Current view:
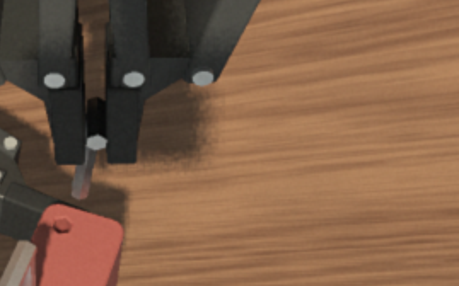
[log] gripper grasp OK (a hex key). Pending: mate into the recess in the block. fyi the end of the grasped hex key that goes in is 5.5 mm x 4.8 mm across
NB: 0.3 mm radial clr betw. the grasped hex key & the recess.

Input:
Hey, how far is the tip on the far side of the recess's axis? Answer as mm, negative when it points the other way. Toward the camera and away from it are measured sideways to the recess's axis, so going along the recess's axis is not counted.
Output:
+3.3
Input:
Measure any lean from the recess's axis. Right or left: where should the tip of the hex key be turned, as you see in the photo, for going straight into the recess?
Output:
right
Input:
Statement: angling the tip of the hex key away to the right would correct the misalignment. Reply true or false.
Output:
true
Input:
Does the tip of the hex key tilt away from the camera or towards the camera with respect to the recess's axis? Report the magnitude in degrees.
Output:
Towards, 4°
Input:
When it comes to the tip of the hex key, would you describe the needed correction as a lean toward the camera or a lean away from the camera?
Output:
Away
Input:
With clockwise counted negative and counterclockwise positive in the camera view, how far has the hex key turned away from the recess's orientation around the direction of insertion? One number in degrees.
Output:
+18°
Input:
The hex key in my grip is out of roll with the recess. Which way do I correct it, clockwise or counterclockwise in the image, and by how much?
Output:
Clockwise, by 18°.
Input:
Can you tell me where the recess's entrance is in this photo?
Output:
(62, 224)
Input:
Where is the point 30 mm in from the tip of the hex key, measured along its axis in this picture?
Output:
(93, 122)
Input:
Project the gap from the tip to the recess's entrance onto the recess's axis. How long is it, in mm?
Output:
12.1 mm
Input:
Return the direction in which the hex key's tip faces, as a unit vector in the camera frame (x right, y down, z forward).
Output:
[-0.13, 0.69, 0.71]
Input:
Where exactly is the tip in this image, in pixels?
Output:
(79, 193)
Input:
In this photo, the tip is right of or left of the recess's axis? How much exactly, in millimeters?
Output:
Right, 4.9 mm
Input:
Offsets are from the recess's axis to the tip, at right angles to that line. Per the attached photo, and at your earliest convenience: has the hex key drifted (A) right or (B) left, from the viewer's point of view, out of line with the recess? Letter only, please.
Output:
A
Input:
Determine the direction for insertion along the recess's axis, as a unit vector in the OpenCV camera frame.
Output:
[-0.02, 0.64, 0.77]
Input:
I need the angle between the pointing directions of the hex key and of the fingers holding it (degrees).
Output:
11°
